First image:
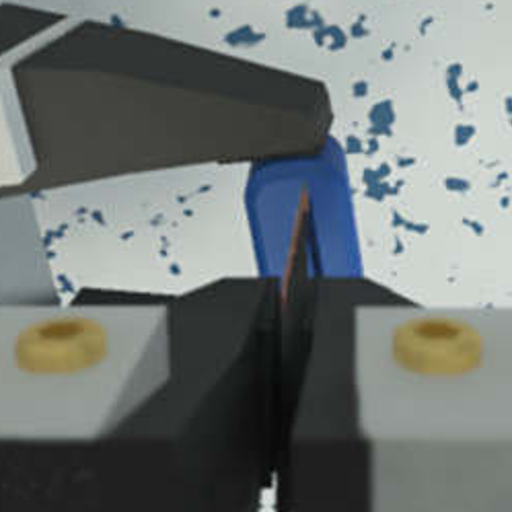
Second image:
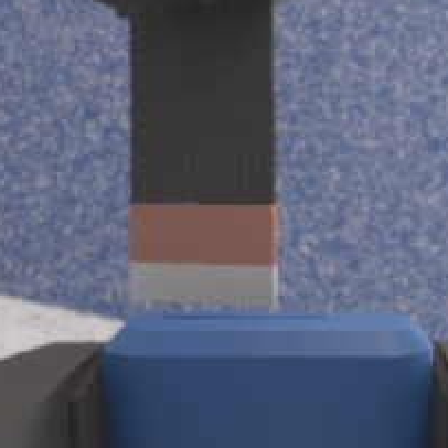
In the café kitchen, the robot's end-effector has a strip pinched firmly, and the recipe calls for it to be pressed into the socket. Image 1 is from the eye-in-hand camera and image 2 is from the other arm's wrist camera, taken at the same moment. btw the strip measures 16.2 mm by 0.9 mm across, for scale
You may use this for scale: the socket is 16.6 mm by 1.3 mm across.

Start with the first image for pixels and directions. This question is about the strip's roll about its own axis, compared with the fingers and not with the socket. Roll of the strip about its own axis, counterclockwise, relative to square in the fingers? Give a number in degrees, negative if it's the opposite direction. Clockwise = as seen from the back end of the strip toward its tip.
-12
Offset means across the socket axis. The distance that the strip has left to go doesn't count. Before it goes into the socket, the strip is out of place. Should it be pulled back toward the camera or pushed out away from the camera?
Pushed out
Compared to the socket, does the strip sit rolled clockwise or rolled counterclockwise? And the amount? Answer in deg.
20 degrees clockwise
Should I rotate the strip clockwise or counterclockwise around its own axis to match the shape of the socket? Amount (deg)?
20 degrees counterclockwise
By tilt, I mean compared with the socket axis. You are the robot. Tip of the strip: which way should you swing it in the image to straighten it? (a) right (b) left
a
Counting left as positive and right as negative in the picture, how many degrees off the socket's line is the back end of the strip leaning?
-2°
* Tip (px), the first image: (294, 231)
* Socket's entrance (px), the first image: (313, 248)
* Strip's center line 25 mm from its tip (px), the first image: (293, 318)
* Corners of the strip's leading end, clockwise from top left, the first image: (301, 181), (307, 182), (287, 279), (281, 278)
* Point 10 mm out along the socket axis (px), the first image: (312, 280)
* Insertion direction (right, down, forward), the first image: [0.01, -0.32, 0.95]
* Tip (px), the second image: (201, 303)
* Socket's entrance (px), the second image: (244, 317)
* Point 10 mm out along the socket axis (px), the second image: (244, 221)
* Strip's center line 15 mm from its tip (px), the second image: (200, 155)
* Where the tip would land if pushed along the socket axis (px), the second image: (201, 321)
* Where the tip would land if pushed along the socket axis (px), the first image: (294, 226)
